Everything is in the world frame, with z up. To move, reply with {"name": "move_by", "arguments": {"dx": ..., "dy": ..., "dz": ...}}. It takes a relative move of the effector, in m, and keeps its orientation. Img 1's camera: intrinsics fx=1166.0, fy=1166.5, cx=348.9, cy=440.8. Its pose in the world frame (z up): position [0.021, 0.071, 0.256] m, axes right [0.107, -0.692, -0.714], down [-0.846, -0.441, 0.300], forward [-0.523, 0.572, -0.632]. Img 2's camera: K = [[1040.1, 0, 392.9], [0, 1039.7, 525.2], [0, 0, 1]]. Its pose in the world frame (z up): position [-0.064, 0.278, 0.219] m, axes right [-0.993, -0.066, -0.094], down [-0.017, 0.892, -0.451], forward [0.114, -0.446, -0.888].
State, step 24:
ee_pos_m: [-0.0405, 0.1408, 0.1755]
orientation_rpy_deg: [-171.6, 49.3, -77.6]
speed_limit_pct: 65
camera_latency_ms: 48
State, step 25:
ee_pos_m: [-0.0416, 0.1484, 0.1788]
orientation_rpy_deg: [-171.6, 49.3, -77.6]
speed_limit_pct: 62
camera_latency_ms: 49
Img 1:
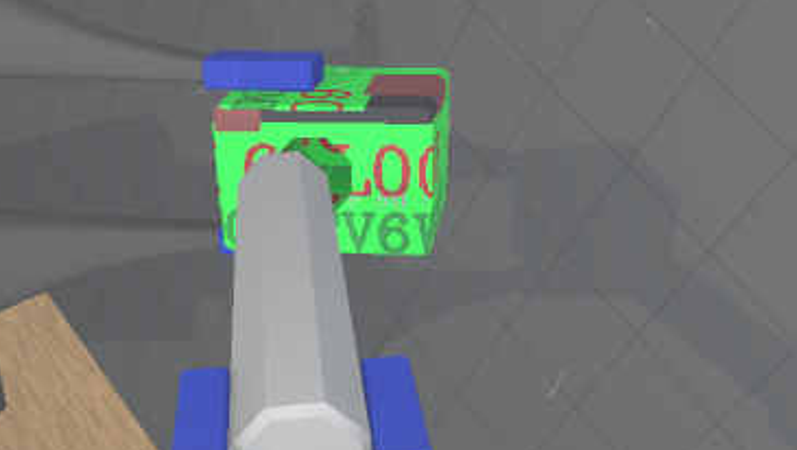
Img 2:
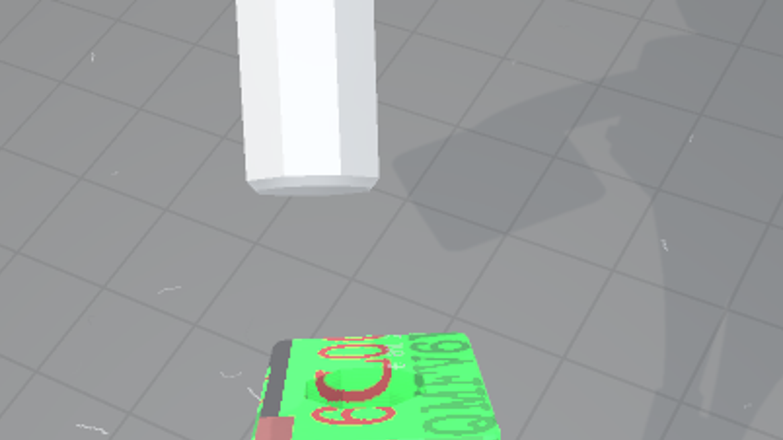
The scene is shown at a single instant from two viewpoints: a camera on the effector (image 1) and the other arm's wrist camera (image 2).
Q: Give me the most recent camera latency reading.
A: 49 ms
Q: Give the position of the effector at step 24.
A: [-0.0405, 0.1408, 0.1755]
